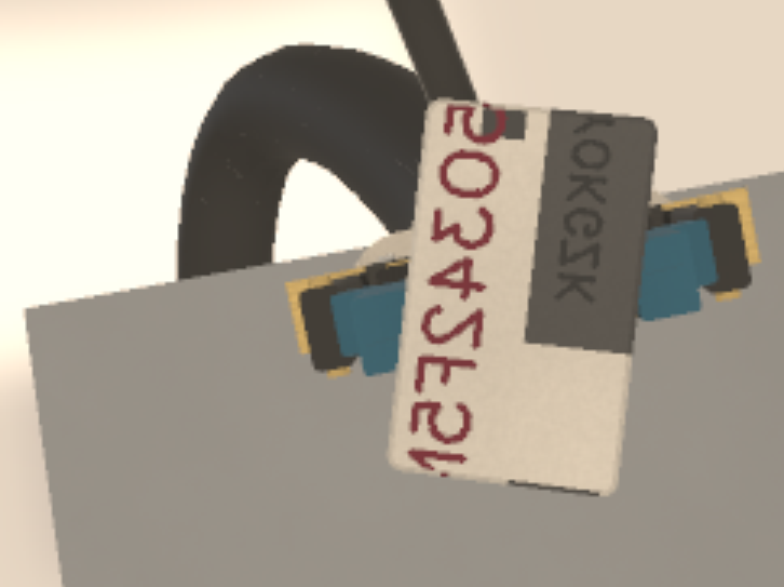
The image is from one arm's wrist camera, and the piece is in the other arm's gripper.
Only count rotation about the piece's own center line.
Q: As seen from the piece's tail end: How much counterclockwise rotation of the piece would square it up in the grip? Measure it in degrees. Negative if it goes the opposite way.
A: -18
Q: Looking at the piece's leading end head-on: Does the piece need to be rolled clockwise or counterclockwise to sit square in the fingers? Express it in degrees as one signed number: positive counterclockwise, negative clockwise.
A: +18
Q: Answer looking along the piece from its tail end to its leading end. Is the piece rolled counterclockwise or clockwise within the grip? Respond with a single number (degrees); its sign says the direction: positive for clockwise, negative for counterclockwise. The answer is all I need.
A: -18
